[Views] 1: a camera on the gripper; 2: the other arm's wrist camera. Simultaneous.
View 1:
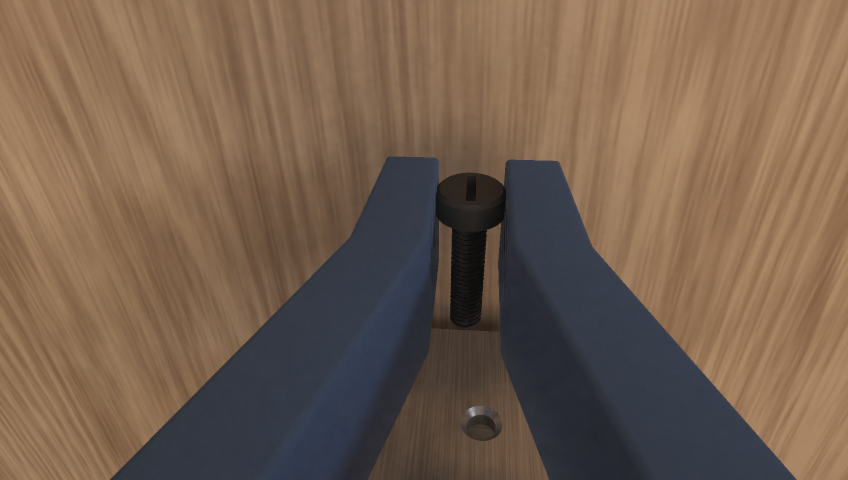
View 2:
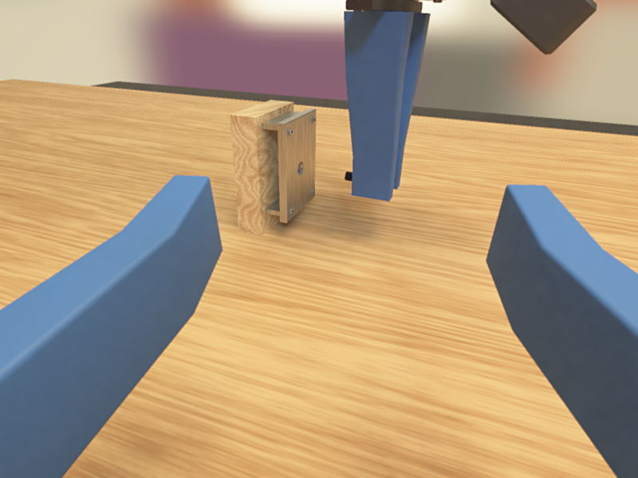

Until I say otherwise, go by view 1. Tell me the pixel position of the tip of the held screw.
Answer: (465, 318)
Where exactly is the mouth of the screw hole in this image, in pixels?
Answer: (481, 422)
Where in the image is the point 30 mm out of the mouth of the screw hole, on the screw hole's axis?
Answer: (488, 319)
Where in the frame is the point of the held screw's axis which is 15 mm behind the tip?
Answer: (468, 255)
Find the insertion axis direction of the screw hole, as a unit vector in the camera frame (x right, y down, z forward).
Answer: [0.01, 0.81, 0.58]
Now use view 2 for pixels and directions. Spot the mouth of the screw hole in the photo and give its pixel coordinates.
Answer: (300, 168)
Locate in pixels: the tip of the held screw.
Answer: (346, 175)
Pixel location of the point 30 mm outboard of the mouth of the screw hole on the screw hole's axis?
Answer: (346, 175)
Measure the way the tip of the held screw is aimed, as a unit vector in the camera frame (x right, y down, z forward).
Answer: [-0.93, -0.19, 0.32]
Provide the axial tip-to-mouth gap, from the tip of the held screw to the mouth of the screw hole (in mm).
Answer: 28 mm
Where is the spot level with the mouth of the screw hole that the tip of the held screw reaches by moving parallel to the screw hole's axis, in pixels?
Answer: (303, 169)
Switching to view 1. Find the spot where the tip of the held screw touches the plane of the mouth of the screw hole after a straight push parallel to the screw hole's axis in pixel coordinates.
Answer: (461, 414)
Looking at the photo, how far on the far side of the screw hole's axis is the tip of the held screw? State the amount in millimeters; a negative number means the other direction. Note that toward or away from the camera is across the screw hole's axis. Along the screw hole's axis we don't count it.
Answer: +2
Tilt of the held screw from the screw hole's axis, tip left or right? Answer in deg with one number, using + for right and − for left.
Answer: 0
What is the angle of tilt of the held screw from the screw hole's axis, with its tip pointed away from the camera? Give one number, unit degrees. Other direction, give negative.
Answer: 0
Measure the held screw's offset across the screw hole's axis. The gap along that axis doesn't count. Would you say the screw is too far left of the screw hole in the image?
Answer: Yes
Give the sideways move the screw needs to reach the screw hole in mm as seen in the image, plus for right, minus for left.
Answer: +4 mm
